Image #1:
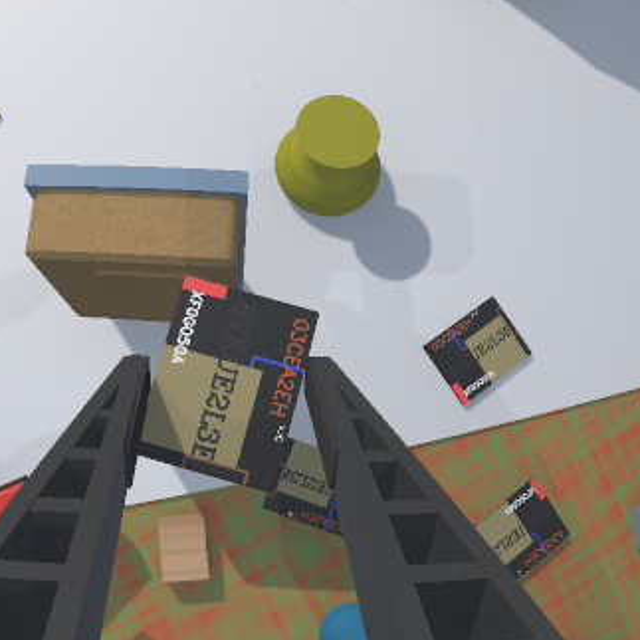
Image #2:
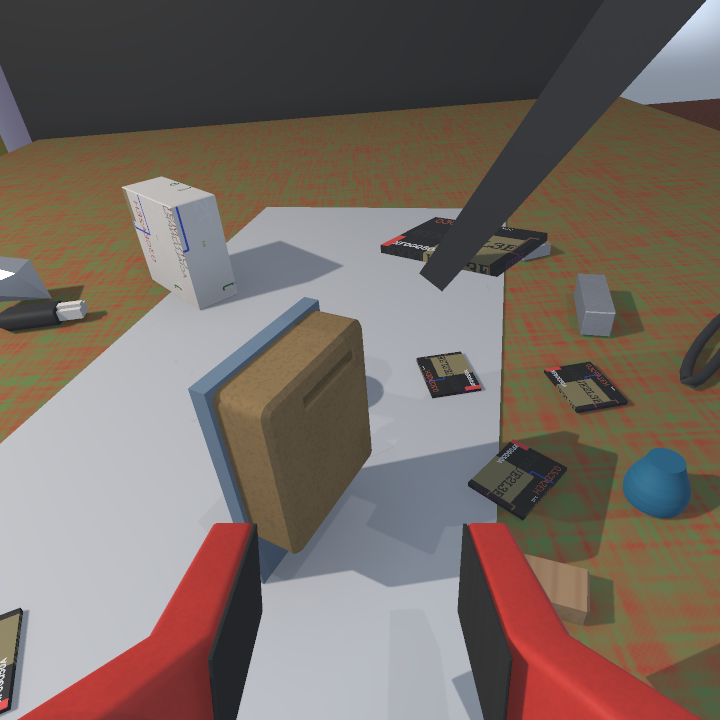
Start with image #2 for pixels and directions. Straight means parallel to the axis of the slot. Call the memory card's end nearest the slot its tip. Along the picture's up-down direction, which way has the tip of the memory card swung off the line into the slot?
Upward
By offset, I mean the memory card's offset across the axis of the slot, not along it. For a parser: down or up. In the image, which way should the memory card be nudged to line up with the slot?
down
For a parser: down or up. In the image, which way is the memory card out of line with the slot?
up
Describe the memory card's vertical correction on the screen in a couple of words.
Move it down
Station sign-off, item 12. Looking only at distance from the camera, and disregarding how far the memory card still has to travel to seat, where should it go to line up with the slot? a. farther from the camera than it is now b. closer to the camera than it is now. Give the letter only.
b
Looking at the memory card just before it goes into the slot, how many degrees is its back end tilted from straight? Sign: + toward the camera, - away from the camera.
+11°
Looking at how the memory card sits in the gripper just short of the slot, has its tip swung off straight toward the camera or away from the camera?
Its tip has swung 11° away from the camera.
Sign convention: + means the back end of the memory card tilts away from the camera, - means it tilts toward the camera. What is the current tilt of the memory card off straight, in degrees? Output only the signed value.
-11
